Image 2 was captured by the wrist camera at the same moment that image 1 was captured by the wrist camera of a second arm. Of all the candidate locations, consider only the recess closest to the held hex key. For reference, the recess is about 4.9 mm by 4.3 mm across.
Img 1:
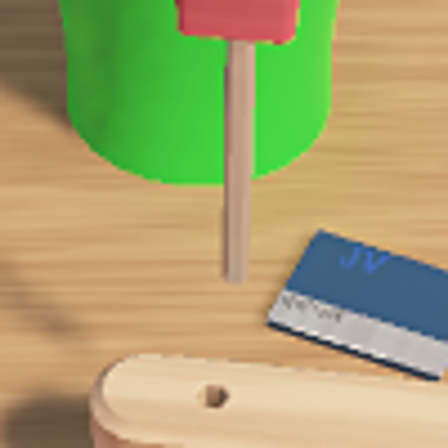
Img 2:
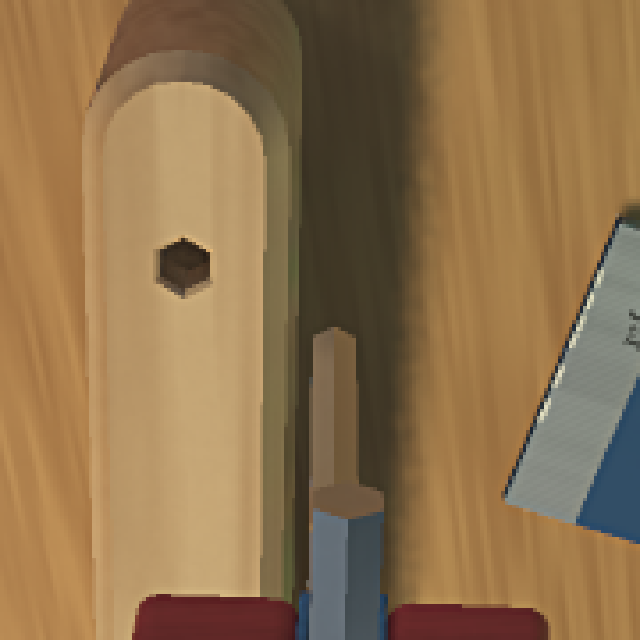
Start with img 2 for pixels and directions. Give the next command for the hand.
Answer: Shift the held hex key 13.3 mm to the left. Then slide it straight in.
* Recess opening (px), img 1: (212, 394)
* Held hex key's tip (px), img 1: (235, 277)
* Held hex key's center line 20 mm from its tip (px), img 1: (237, 173)
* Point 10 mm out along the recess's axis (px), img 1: (212, 349)
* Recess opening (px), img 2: (184, 266)
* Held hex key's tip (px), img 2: (333, 347)
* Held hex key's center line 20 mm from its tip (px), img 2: (333, 460)
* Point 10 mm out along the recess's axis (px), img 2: (173, 314)
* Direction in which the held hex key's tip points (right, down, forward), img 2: [0.00, -0.52, 0.86]
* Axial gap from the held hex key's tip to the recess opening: 11.6 mm
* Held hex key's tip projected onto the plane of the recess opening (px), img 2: (338, 290)
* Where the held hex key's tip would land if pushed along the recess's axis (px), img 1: (234, 330)
